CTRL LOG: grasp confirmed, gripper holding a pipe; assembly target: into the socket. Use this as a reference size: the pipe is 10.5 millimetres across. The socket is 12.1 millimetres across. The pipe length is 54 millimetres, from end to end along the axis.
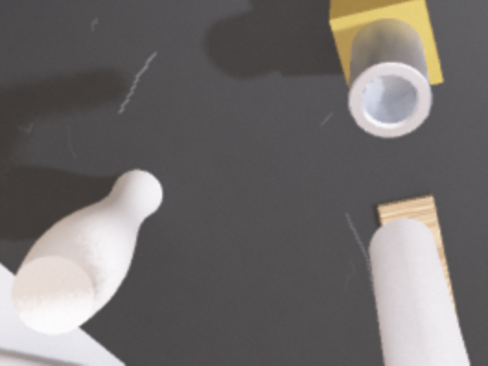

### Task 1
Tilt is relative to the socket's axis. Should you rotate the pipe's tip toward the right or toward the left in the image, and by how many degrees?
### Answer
Toward the right, 5°
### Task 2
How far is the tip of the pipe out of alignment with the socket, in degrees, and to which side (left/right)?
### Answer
5 degrees, left
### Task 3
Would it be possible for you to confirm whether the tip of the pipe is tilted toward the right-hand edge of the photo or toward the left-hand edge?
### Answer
It is tilted toward the left-hand edge.
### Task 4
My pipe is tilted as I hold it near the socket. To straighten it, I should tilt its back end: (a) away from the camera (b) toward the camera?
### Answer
a
